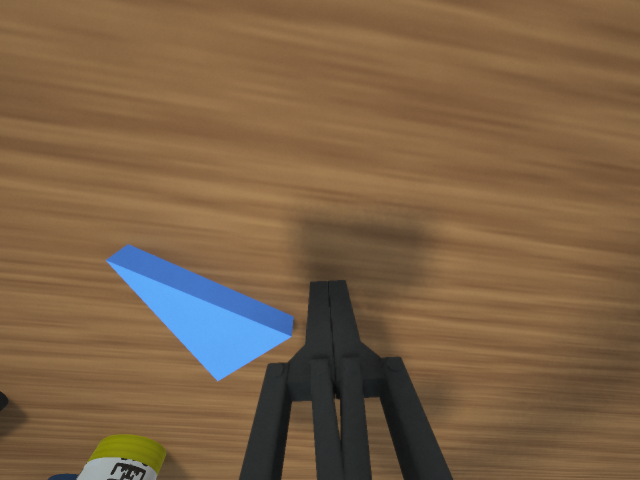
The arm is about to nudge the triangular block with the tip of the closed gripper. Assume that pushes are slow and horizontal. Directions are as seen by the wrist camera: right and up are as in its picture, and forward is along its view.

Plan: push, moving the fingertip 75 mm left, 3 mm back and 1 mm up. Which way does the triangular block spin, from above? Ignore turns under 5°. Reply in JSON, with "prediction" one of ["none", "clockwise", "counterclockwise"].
{"prediction": "counterclockwise"}
